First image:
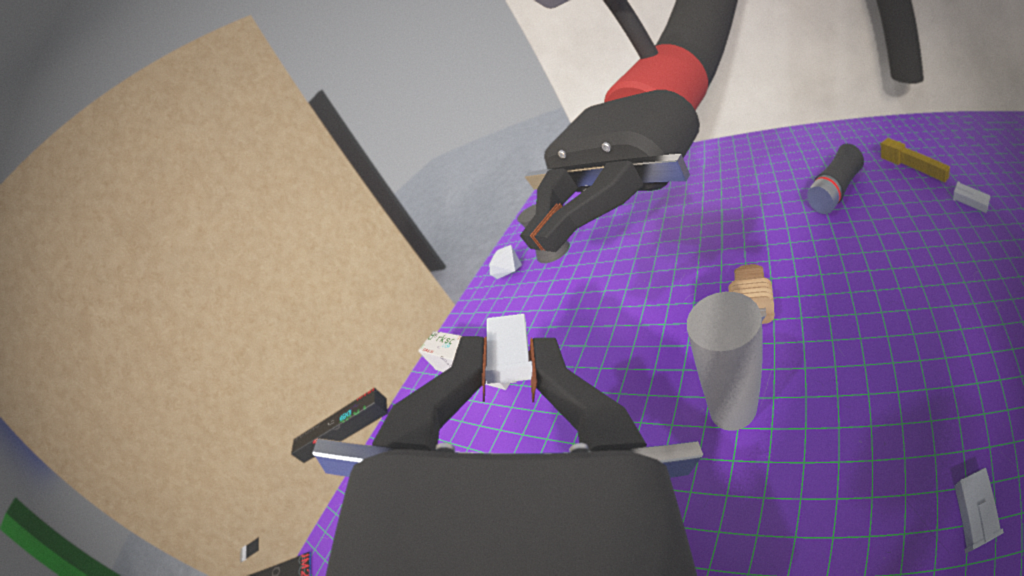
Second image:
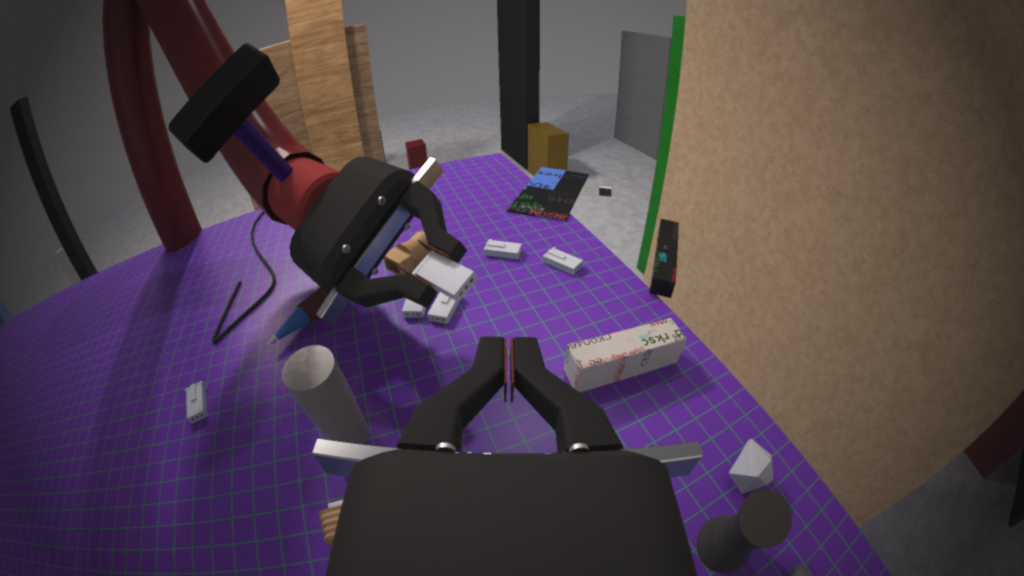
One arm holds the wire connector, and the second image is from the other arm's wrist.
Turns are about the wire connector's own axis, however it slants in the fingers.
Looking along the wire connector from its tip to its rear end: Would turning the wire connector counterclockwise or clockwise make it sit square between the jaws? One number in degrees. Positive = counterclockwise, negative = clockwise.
10
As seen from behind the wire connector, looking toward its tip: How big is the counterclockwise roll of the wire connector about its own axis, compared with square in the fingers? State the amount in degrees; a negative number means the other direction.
10
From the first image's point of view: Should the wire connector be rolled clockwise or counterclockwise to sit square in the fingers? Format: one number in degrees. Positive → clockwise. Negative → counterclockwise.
10
